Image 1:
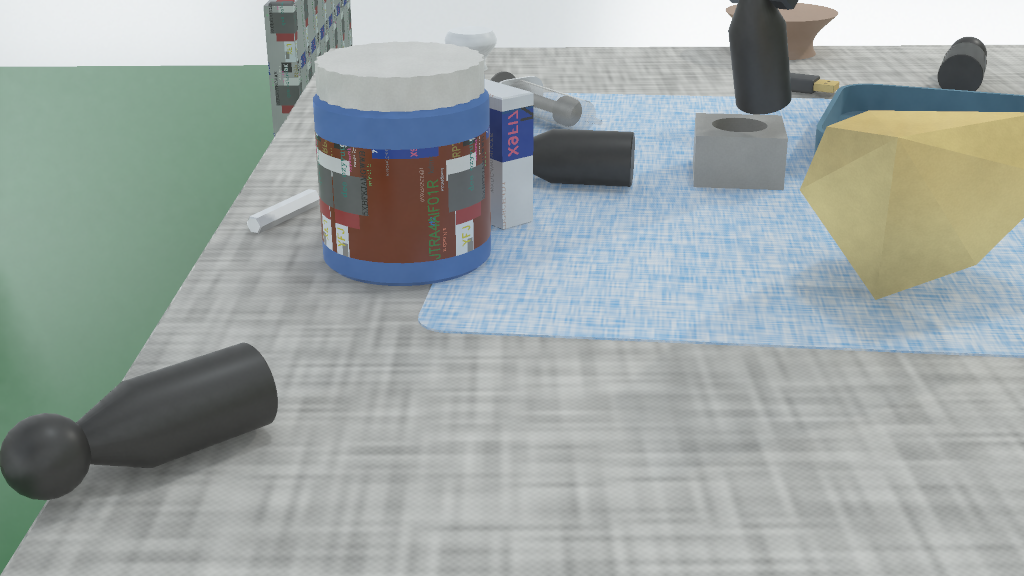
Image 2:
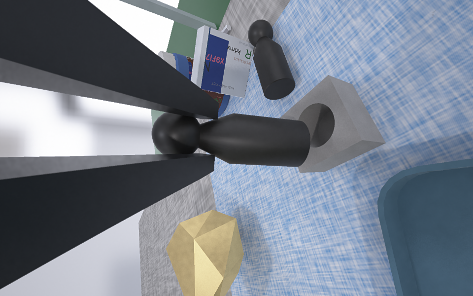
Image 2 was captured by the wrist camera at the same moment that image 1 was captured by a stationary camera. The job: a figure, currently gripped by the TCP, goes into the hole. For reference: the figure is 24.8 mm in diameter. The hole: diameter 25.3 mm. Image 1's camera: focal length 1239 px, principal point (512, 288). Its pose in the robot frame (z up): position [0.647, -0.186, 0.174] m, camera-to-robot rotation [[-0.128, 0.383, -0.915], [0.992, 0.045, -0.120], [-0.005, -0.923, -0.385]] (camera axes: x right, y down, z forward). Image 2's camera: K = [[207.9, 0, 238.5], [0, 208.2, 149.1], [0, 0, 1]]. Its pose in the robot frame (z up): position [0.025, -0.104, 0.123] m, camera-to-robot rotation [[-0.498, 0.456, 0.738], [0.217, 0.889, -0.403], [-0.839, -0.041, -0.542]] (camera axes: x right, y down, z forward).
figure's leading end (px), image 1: (763, 101)

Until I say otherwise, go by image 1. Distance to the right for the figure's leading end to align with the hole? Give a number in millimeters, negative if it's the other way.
-10.0

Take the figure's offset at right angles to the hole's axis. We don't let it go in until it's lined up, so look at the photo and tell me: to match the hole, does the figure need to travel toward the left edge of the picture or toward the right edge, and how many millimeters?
Toward the left edge, 10.0 mm
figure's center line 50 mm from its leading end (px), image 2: (203, 136)
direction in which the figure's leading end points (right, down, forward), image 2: [0.96, 0.06, 0.26]
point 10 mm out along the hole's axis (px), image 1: (741, 103)
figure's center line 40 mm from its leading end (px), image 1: (756, 19)

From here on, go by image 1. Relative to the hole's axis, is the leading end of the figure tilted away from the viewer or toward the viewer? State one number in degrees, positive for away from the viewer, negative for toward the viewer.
16

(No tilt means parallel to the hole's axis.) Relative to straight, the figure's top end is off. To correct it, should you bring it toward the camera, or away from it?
away

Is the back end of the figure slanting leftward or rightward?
It slants leftward.

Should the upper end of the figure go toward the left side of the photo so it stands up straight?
No
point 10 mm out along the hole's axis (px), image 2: (302, 123)
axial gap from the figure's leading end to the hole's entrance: 12.8 mm
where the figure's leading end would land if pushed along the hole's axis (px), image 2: (312, 145)
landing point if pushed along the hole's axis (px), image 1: (761, 128)
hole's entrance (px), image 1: (739, 124)

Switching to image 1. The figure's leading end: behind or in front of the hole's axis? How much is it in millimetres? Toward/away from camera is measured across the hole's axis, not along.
in front, 5.0 mm

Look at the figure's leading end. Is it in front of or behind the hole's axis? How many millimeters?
in front, 5.0 mm
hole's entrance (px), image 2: (314, 125)
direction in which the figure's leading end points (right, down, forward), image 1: [0.20, 0.79, 0.58]
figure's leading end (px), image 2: (297, 143)

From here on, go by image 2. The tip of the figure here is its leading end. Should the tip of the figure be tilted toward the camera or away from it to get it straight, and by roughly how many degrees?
Away from the camera, 18°
